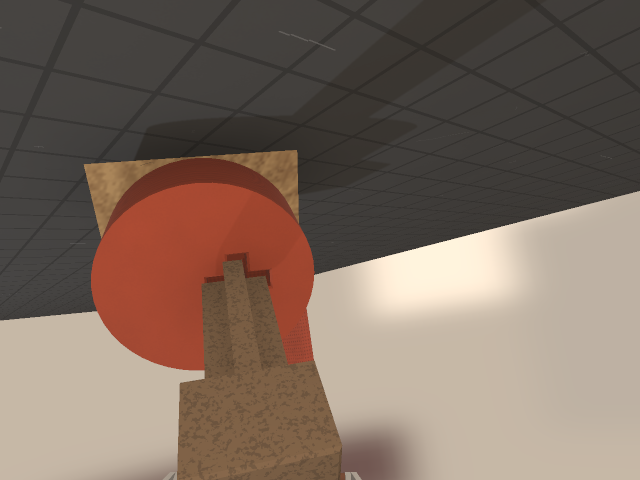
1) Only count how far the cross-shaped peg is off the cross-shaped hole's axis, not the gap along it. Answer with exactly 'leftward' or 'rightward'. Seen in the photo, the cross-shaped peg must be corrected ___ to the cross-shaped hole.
rightward
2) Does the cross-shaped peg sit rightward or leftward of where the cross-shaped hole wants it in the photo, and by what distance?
Leftward, 2.4 mm
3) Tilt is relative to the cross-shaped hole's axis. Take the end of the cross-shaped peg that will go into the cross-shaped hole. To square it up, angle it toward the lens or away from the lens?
Away from the lens
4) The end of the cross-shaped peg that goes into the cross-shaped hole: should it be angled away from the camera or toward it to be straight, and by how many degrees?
Away from the camera, 3.2°
